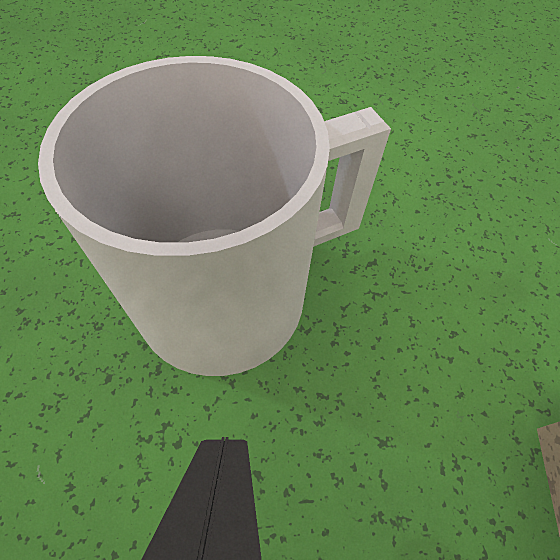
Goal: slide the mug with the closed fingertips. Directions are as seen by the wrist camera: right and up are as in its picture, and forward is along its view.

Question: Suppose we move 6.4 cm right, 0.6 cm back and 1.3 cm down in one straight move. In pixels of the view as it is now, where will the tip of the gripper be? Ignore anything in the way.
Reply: (508, 522)

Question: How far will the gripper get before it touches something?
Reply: All the way
